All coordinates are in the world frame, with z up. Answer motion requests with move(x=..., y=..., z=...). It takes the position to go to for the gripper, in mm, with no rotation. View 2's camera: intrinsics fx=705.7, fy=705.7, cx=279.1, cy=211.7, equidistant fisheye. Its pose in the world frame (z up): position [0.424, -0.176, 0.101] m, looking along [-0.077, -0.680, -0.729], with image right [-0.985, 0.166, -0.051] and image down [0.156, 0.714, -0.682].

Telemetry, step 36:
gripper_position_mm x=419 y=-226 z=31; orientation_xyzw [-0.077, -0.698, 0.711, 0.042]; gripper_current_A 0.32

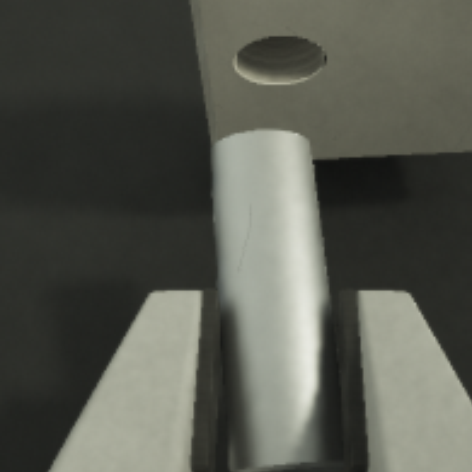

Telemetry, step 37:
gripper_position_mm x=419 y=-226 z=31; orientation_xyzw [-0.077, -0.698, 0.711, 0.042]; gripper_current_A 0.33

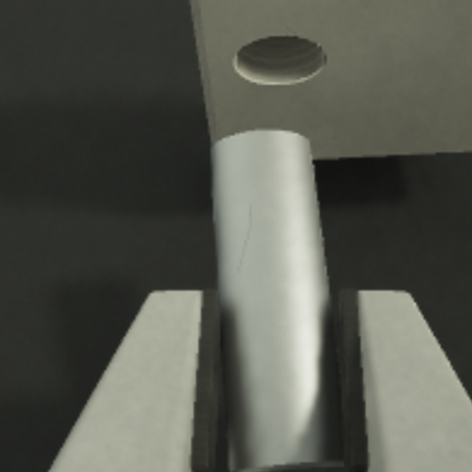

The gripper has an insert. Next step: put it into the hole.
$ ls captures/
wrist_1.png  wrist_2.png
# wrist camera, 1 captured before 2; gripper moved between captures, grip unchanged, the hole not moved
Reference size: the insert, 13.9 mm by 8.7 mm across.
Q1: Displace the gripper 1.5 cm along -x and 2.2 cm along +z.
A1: move(x=404, y=-226, z=53)

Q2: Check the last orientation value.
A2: [-0.077, -0.698, 0.711, 0.042]
